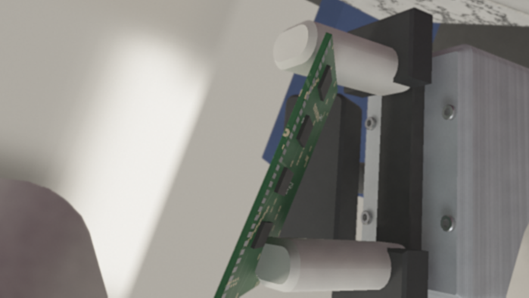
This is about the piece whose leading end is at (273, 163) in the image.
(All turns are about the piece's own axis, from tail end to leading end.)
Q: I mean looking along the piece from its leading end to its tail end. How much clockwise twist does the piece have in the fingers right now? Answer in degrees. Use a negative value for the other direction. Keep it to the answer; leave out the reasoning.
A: 18
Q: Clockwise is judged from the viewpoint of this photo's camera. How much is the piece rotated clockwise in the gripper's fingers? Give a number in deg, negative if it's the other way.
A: 18
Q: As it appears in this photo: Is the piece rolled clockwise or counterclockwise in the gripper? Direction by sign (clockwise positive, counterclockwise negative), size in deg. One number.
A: 18
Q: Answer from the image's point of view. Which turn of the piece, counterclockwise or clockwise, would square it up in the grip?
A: Counterclockwise
